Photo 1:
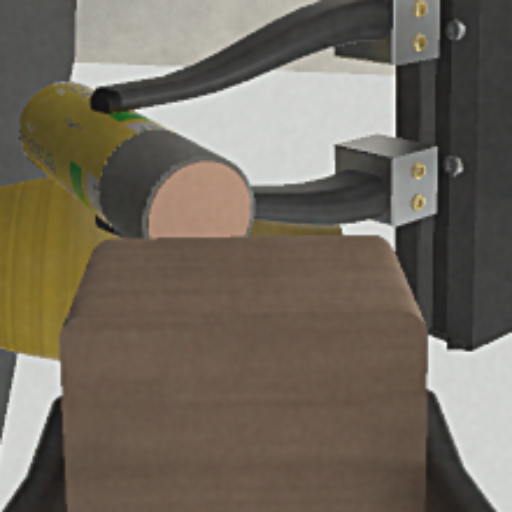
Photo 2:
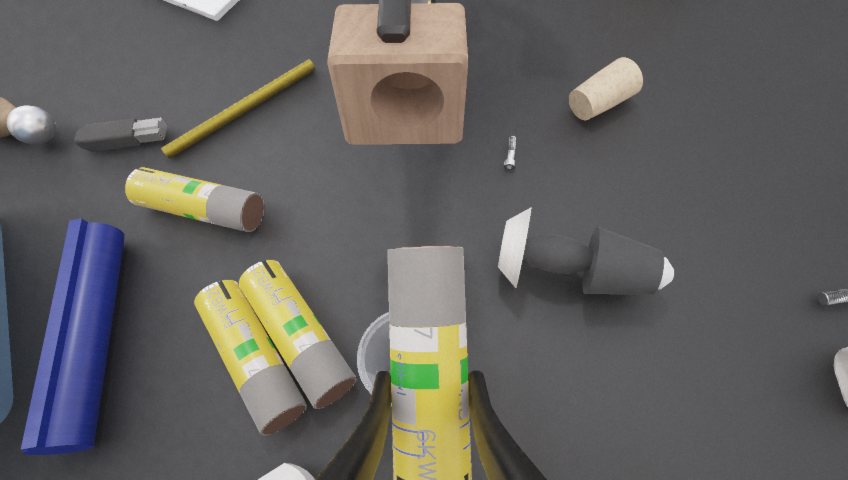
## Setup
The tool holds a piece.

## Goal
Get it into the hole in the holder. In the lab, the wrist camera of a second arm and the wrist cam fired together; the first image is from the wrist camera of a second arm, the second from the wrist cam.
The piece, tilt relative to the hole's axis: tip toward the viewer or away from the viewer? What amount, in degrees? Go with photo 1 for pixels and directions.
0°
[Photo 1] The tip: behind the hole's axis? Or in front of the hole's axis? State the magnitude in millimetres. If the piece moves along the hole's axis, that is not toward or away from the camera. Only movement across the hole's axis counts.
in front, 5.1 mm
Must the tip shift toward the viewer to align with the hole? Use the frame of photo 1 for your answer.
no
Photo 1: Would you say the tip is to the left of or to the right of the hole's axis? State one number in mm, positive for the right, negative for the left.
-9.3
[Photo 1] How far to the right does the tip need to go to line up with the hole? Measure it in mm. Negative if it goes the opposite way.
+9.3
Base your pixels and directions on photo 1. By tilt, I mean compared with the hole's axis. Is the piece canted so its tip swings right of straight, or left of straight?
Right
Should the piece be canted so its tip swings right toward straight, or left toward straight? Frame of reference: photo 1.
Left
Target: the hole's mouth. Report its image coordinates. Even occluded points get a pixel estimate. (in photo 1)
(262, 370)
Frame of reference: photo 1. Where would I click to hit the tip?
(200, 216)
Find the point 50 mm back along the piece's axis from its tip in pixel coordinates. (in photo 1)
(95, 148)
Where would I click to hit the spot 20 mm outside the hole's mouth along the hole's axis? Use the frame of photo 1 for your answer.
(259, 309)
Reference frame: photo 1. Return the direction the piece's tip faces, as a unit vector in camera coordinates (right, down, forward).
[0.47, 0.19, -0.86]
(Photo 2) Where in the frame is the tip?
(425, 248)
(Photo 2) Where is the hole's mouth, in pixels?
(407, 102)
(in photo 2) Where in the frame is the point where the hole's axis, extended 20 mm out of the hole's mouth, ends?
(405, 151)
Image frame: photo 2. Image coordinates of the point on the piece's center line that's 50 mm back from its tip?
(431, 433)
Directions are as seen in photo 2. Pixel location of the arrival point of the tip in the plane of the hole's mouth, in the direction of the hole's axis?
(425, 123)
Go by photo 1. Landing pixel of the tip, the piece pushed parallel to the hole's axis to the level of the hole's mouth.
(188, 330)
